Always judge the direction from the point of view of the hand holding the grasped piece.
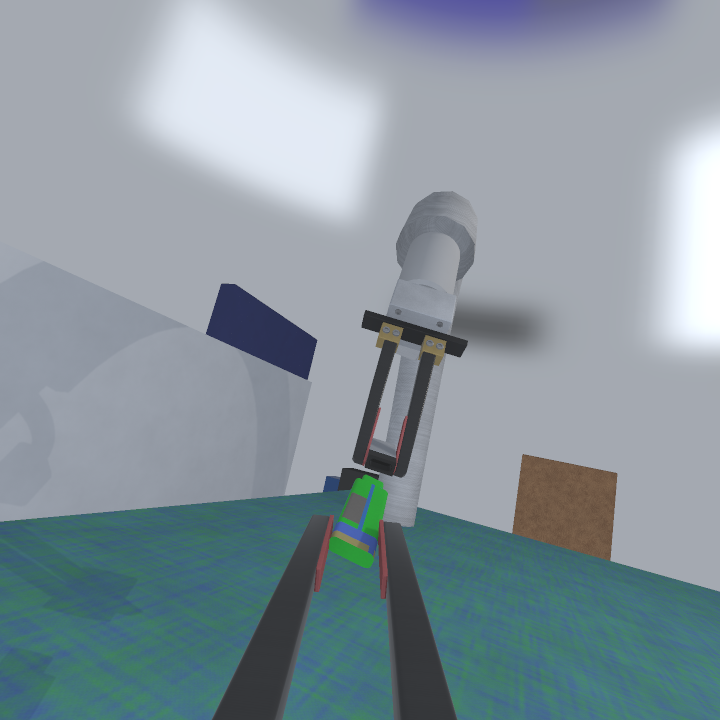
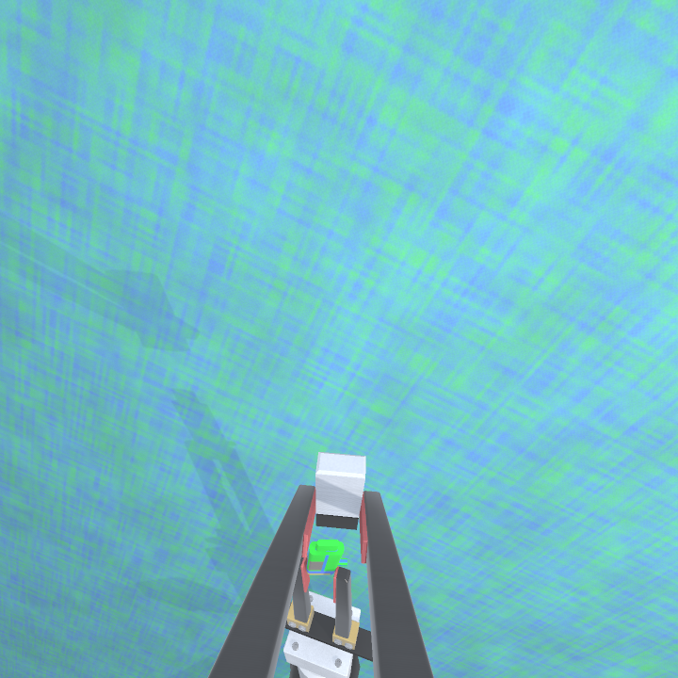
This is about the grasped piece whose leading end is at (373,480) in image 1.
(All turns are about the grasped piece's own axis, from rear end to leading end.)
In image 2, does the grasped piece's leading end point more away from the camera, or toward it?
toward
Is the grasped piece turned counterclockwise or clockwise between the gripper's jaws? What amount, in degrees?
17.5° clockwise
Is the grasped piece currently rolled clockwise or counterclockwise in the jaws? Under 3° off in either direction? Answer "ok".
clockwise
